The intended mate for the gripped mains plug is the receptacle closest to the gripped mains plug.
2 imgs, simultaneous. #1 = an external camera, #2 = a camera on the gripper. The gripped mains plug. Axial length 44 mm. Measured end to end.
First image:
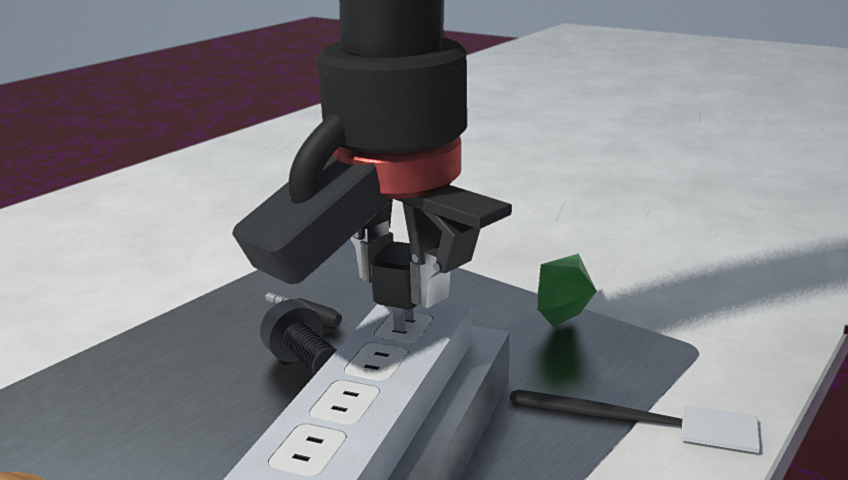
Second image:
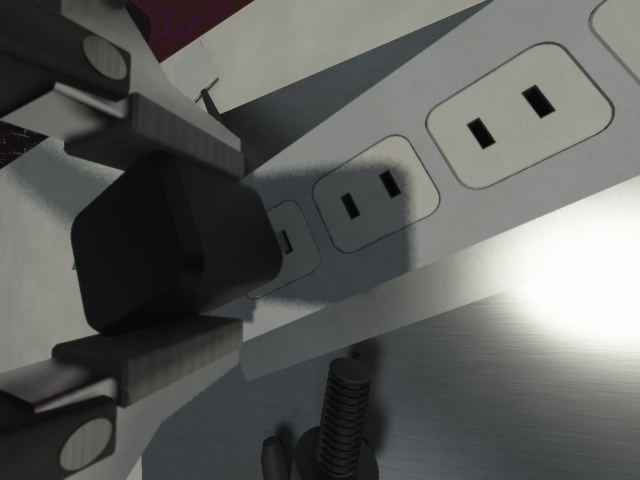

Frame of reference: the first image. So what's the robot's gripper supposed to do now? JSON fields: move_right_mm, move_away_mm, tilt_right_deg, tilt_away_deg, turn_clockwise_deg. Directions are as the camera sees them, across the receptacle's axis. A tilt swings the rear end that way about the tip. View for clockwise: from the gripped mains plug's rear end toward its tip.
{"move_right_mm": 0.0, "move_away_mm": 0.0, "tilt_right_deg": 0, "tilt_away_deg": 0, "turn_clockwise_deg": 0}

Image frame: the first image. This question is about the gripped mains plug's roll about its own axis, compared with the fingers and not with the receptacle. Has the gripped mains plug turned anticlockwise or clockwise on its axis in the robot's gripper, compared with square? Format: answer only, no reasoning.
Anticlockwise
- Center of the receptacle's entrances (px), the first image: [404, 325]
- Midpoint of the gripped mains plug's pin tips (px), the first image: [404, 325]
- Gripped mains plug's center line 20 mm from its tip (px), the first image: [402, 293]
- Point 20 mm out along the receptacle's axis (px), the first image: [402, 293]
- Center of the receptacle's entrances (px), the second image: [270, 250]
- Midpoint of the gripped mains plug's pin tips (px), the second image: [270, 250]
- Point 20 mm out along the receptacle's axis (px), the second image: [226, 249]
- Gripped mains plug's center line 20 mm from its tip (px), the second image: [226, 249]
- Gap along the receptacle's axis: 0.2 mm
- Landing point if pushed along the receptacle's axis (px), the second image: [270, 250]
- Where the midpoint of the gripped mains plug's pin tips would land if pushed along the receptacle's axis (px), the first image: [404, 325]
